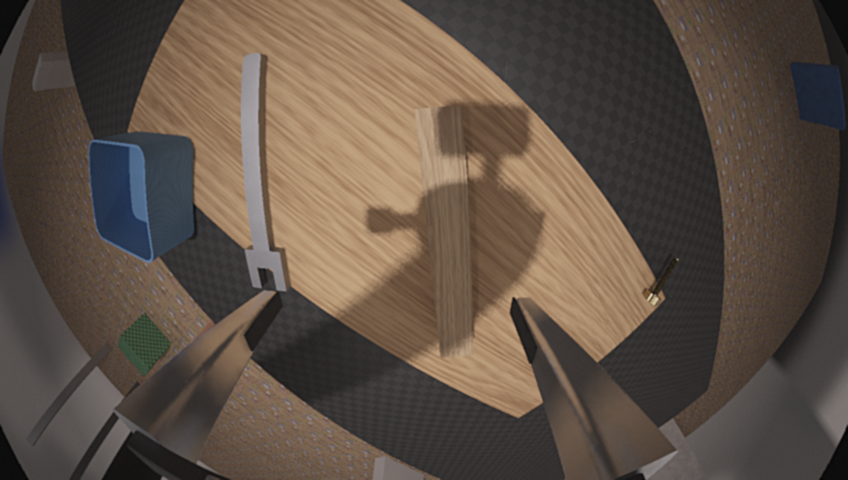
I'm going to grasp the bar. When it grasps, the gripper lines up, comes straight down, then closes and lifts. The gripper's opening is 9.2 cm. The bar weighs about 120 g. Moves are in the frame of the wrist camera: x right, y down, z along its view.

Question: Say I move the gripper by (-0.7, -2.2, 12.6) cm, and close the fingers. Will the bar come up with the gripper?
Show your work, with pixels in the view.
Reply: Open fingertips: (345, 242) and (456, 244)
Their height above the table: 1.3 cm
Way in: a finger hits the bar at (460, 247).
Answer: No.
